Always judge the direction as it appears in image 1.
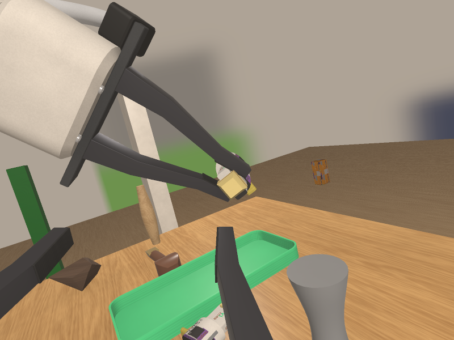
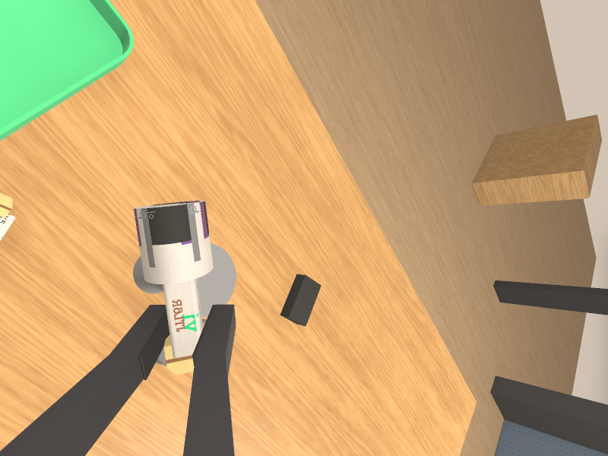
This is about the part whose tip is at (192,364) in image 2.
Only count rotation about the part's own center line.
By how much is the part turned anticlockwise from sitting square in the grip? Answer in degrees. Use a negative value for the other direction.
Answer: -16

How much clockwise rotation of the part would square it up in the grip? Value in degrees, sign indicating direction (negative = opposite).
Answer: -16
